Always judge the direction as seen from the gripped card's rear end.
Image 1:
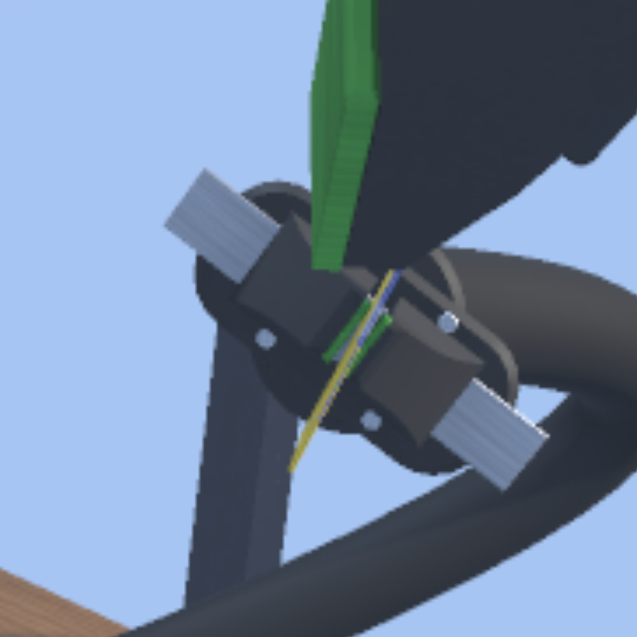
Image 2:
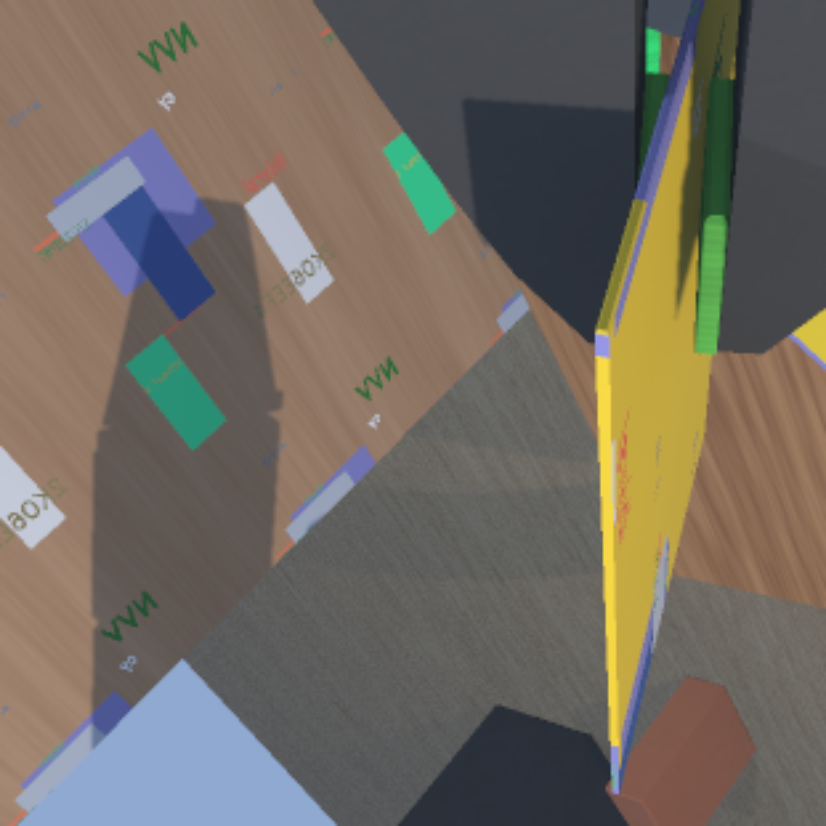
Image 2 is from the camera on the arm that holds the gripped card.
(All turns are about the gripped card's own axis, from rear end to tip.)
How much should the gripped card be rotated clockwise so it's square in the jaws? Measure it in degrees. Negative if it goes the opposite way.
-9
